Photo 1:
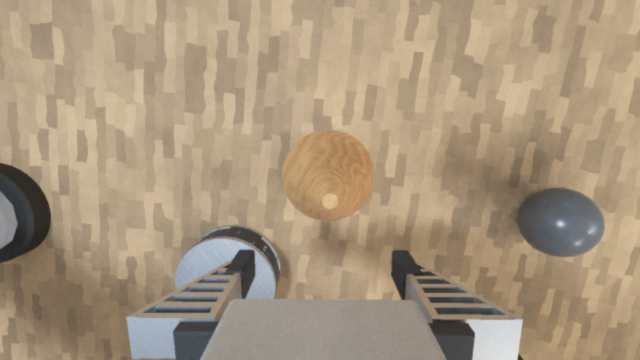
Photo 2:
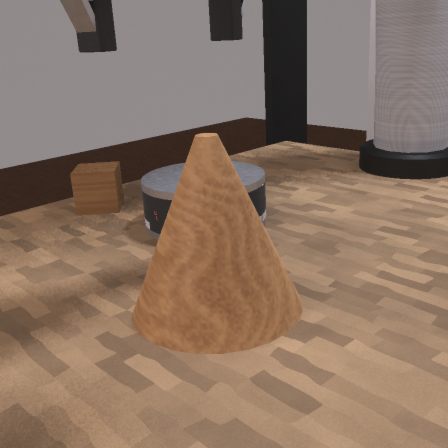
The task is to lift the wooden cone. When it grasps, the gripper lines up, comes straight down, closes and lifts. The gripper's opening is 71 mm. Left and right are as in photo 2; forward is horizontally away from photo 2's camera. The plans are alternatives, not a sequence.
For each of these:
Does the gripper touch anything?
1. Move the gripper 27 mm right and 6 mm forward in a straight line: No
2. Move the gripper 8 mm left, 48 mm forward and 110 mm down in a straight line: Yes
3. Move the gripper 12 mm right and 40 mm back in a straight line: No
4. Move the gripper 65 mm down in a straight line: No
